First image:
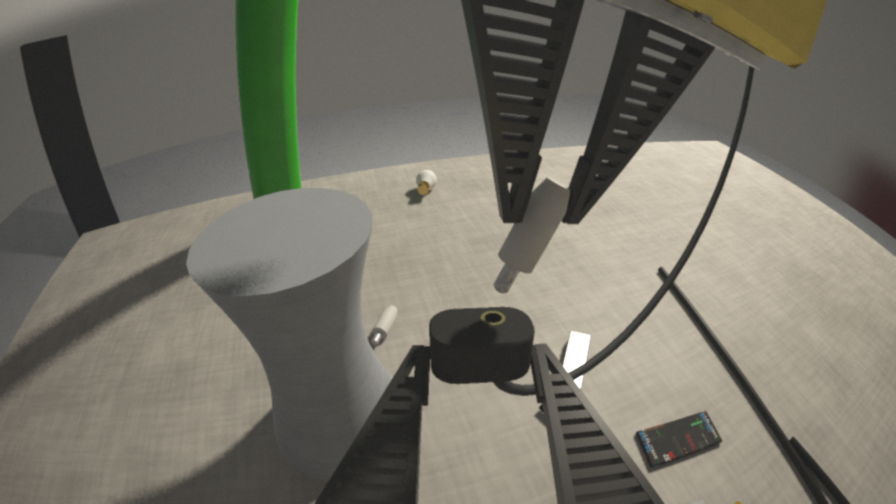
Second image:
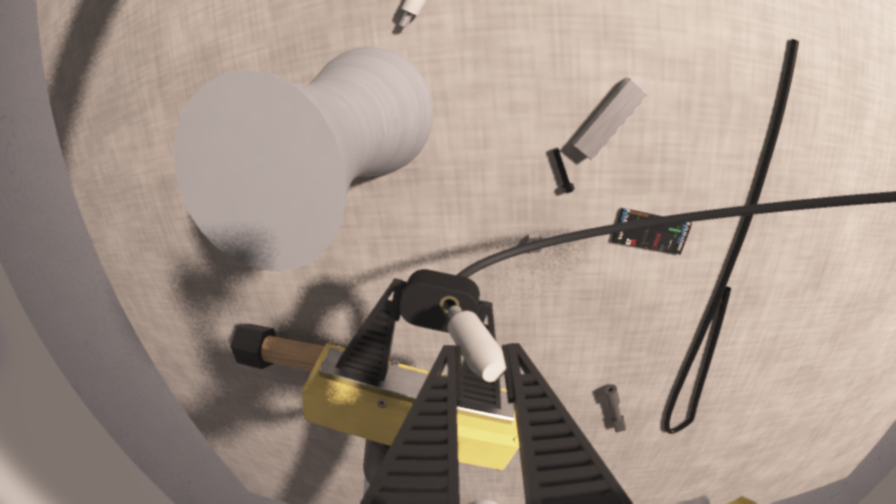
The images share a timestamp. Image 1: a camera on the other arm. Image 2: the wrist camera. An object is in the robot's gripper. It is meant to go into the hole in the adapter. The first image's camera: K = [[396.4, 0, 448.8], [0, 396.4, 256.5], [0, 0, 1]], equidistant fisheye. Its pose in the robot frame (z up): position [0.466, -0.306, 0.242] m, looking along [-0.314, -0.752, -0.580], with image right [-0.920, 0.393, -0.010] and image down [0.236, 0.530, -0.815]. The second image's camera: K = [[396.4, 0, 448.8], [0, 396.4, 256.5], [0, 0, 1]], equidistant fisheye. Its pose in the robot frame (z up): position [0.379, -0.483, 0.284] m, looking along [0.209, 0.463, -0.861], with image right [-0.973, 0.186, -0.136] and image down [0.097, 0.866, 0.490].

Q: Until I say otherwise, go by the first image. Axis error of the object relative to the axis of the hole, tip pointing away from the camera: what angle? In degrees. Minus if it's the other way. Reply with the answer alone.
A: -5
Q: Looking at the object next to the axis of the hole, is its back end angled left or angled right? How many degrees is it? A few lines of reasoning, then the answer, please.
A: Tip at [499, 290]
30 mm back along its center line: [543, 211]
If it were straight, that would be at [504, 202]
The difference has a component of 40.7 px right
At about 3.3 px/mm, that's 40.7 / 3.3 = 12.3 mm
Its back end leans asin(12.3 / 30) = 24° that way, so its tip points left
=> 24 deg right
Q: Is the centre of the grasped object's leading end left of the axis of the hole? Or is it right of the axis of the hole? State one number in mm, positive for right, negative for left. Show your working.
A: Tip at [499, 290], hole at [493, 317]
Gap along the axis ≈ 9.2 mm
Pushed straight in, it lands at [497, 313]
Its miss has a component of 4.5 px right
Scale that way ≈ 2.95 px/mm
Offset = 4.5 / 2.95 = 1.5 mm
=> 1.5
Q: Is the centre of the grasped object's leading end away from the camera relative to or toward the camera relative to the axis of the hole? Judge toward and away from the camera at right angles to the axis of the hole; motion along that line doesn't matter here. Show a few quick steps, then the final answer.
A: The first image: tip at [499, 290], hole at [493, 317]
The second image: tip at [453, 310], hole at [449, 304]
Let g be the gap along the axis, d the offset away from the first image's camera, and s the offset to the right in the first image
s ≈ 1.5 mm
In the first image it looks 9.2 mm out along the axis: 0.82 g + 0.57 d = 9.2
In the second image it looks 2.0 mm out along the axis: 0.47 g - 0.87 d + 0.16 s = 2.0
Solving: g = 9.2 mm, d = 2.9 mm
=> Away
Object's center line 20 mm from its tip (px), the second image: [471, 338]
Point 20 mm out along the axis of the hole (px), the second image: [444, 328]
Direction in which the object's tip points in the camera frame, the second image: [-0.32, -0.39, 0.86]
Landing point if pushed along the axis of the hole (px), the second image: [455, 300]
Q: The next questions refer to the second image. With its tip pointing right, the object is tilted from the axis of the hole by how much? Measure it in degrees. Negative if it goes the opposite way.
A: -25
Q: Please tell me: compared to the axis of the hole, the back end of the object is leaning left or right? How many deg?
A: 25 deg right
